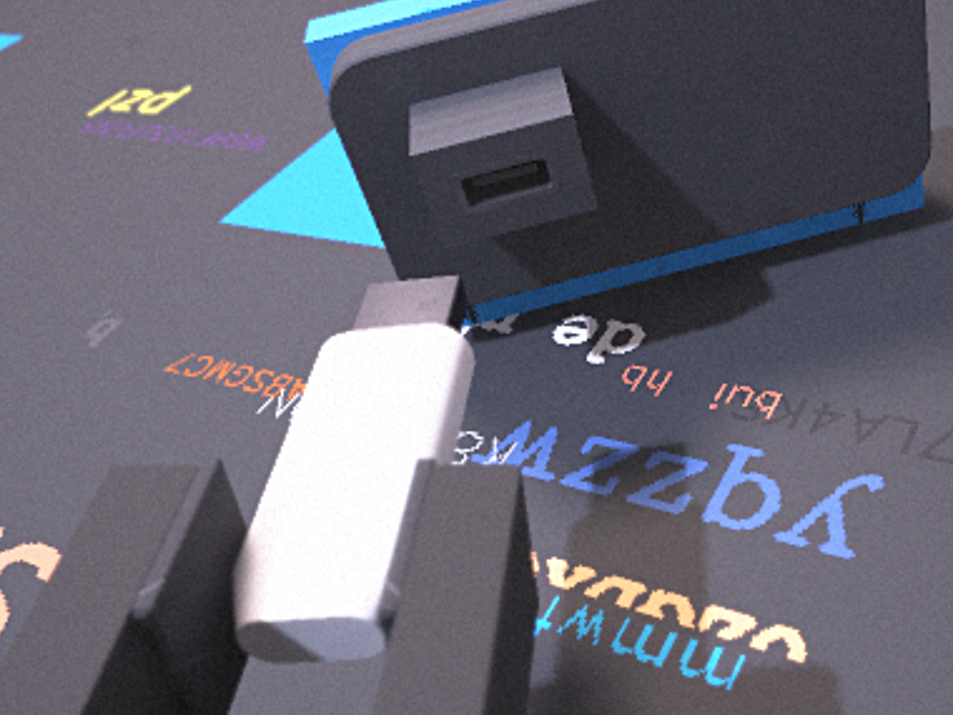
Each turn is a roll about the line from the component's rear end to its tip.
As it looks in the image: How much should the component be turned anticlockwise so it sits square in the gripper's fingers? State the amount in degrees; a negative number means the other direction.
-6.6

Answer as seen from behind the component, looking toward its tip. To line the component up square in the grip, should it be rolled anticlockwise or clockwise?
clockwise
